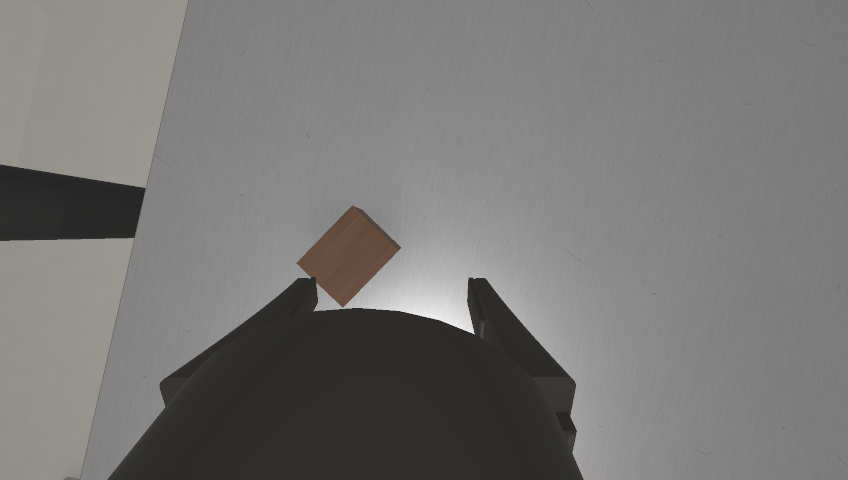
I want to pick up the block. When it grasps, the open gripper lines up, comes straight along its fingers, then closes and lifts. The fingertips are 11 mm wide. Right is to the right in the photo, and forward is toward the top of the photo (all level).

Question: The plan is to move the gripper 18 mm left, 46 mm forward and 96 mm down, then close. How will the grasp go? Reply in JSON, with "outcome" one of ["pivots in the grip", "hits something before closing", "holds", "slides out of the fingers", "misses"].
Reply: {"outcome": "slides out of the fingers"}
